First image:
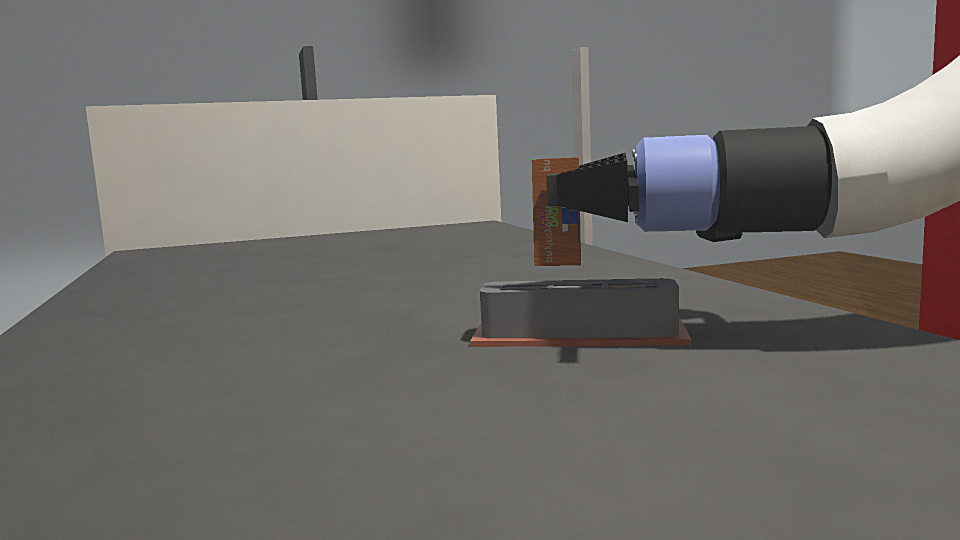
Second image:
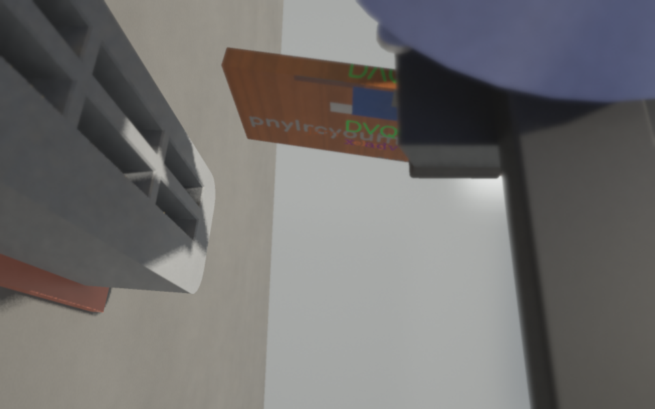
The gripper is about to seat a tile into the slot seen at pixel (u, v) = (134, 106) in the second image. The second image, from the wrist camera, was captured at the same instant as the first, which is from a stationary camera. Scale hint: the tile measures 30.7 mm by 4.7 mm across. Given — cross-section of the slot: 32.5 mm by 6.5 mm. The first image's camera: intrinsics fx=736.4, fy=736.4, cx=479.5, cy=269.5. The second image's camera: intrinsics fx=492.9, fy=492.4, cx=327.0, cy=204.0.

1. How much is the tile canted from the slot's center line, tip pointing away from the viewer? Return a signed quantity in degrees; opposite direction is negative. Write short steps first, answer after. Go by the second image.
If it were straight, the tile would be seen about 76° from end-on
It's seen about 73° from end-on
Its back end leans 76 - 73 = 3° toward the viewer, so its tip points away from the viewer
Final answer: 3

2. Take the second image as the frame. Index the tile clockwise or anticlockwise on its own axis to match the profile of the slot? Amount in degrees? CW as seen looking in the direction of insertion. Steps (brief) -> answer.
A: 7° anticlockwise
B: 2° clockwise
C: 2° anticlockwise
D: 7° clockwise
Across its tip, its midline runs from (235, 106) to (240, 90)
Matched to the slot, that would run from (235, 106) to (240, 89)
So it's rolled about 2° clockwise
Final answer: C

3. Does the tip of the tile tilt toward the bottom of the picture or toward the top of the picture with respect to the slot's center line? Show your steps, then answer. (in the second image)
Tip at (237, 98)
30 mm back along its center line: (363, 115)
If it were straight, that would be at (365, 105)
The difference has a component of 10.6 px toward the bottom of the picture
At about 4.4 px/mm, that's 10.6 / 4.4 = 2.4 mm
Its back end leans asin(2.4 / 30) = 5° that way, so its tip points toward the top of the picture
Final answer: Up

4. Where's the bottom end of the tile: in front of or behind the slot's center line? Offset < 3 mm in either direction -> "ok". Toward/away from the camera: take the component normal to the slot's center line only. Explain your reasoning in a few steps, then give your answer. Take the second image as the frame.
The second image: tip at (237, 98), slot at (134, 106)
The first image: tip at (557, 265), slot at (577, 287)
Let g be the gap along the axis, d the offset away from the second image's camera, and s the offset downward in the second image
s ≈ -3.1 mm
In the second image it looks 22.7 mm out along the axis: 0.91 g + 0.41 d + 0.01 s = 22.7
In the first image it looks -12.7 mm across the axis (right is positive): -0.87 d - 0.49 s = -12.7
Solving: g = 17.6 mm, d = 16.3 mm
Final answer: Behind

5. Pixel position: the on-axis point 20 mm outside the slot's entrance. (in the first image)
(576, 258)

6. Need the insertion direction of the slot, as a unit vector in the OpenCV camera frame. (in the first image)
[0.05, 0.98, 0.17]

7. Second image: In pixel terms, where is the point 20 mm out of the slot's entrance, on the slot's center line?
(230, 112)

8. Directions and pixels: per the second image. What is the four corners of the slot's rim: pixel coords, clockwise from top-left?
(102, 42), (164, 130), (158, 154), (93, 73)

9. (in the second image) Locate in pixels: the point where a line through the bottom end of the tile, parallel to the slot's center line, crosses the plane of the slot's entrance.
(164, 94)

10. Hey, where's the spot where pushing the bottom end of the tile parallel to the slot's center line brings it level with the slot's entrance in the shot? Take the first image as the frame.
(558, 291)

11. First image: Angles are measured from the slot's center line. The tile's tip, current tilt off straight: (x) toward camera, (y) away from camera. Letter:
x
